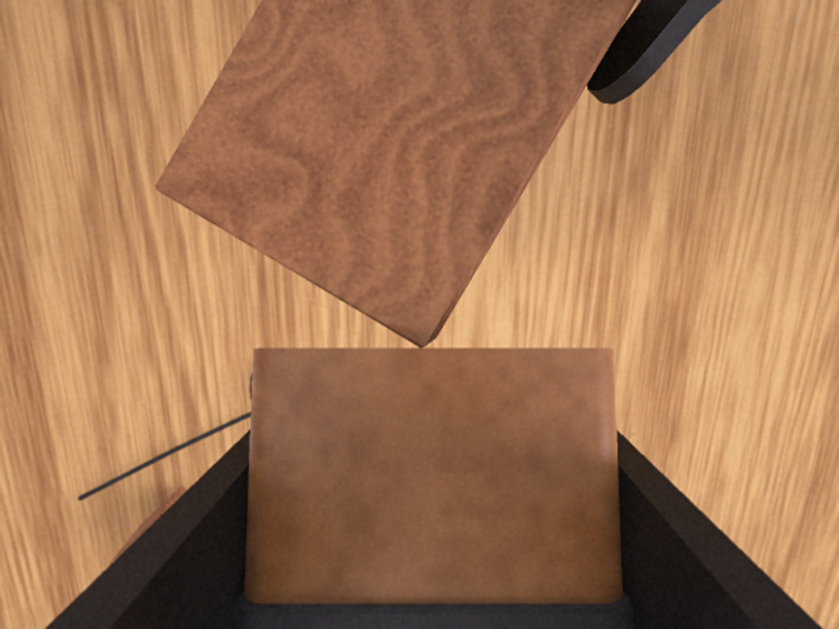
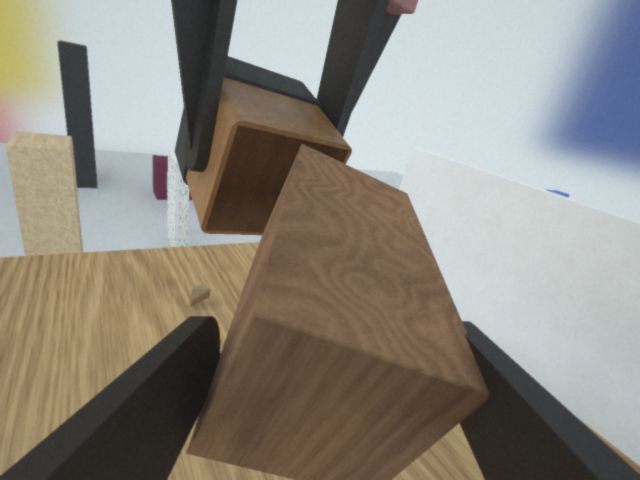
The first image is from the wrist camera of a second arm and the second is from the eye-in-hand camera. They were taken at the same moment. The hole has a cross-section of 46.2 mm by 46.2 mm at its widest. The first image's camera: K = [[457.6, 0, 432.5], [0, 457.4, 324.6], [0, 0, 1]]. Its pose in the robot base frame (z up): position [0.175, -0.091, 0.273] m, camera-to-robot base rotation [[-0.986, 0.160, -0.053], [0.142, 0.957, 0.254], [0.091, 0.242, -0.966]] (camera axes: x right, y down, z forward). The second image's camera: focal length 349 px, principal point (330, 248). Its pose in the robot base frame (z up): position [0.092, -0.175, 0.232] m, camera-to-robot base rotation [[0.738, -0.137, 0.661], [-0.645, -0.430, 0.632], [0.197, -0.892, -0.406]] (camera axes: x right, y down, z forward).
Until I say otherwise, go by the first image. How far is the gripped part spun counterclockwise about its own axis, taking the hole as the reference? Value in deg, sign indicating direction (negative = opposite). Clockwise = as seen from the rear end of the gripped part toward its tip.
-1

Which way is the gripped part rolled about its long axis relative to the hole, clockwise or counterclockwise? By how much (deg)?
1° clockwise

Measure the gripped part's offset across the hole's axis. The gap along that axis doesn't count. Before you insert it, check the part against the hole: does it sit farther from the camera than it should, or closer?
Farther

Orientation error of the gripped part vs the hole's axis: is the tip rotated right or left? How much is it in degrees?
30° left

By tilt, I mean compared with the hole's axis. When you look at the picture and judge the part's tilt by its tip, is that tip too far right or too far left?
The tip is too far left.

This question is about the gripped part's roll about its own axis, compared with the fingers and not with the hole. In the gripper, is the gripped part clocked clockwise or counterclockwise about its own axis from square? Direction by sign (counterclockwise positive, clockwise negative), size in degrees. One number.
-25

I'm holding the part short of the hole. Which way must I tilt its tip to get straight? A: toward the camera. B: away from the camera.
A

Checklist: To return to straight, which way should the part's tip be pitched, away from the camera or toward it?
The tip should be pitched 11° toward the camera.
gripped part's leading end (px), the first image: (329, 282)
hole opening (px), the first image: (433, 353)
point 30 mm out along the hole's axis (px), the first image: (433, 197)
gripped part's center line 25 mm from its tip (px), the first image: (396, 168)
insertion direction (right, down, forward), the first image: [0.00, 1.00, -0.09]
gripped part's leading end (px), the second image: (330, 216)
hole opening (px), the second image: (277, 190)
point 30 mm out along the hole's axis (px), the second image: (305, 244)
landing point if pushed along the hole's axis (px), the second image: (318, 195)
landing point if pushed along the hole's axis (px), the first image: (327, 353)
